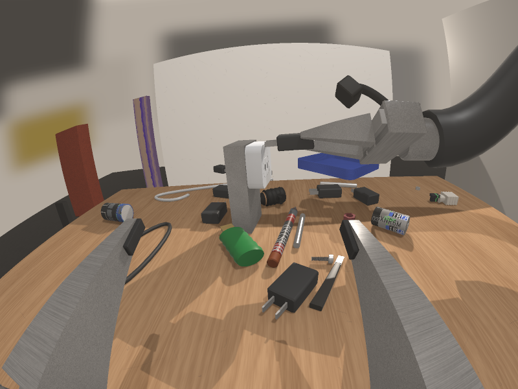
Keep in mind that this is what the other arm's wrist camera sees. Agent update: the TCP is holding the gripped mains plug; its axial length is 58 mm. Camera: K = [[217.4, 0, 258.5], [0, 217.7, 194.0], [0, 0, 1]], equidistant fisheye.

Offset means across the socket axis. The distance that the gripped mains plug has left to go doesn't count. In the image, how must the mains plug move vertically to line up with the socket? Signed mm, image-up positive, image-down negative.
-27.9 mm
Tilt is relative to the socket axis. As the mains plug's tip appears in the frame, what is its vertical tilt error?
Tip tilted down
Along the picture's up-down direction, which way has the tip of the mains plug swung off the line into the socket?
Downward
